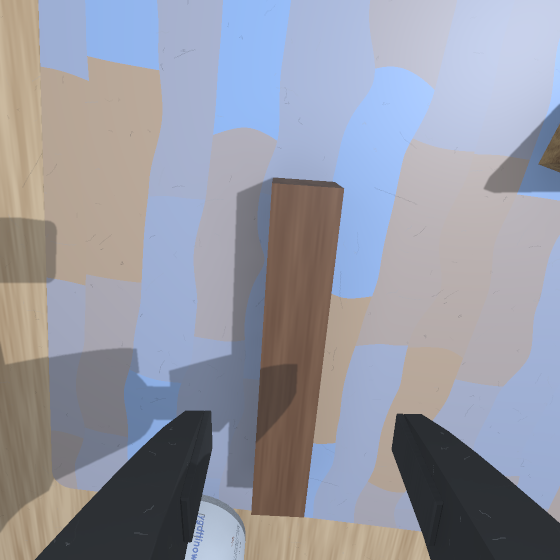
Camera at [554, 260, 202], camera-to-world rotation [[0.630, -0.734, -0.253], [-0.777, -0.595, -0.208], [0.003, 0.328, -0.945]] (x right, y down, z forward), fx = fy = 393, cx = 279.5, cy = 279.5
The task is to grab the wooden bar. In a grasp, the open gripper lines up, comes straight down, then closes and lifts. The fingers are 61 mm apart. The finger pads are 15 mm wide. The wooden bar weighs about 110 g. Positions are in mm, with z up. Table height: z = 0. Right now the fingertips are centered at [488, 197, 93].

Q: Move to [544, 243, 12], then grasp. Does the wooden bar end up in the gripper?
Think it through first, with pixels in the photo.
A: Open fingertips: [229, 184] and [358, 187]
Their height above the table: 12 mm
Way in: clear.
The fingers overlap it by 19 mm from their tips.
Width at the pads: 30 mm
Once gripped, the pads press on it head-on.
Weight: about 110 g
Center of mass: [289, 360], 92 mm horizontally from the middle of where it's gripped
The pads can hold that.
Answer: Yes
